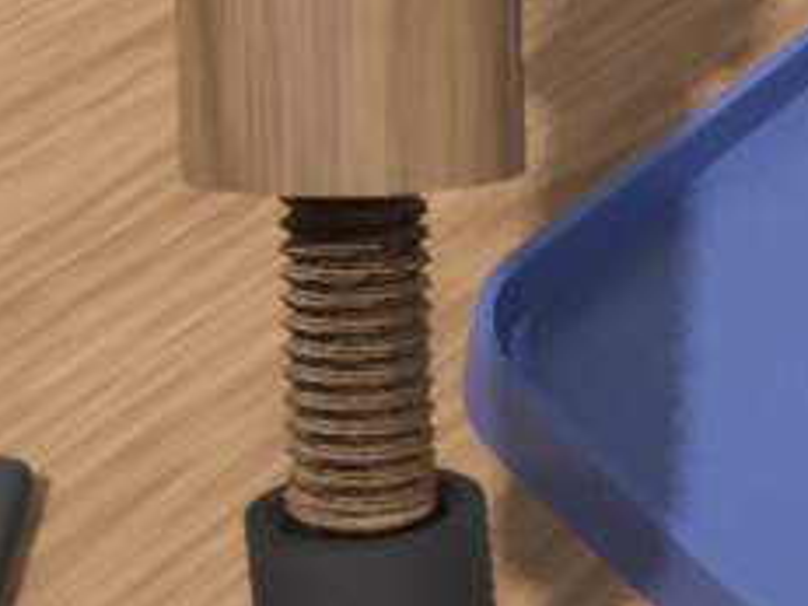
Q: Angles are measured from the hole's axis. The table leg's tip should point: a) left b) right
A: b

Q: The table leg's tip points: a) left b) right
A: a

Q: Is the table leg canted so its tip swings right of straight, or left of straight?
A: Left

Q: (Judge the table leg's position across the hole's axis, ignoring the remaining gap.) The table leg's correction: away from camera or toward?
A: Away from the camera.

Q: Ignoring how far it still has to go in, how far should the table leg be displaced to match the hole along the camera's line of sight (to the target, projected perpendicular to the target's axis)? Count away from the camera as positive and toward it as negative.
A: +2 mm
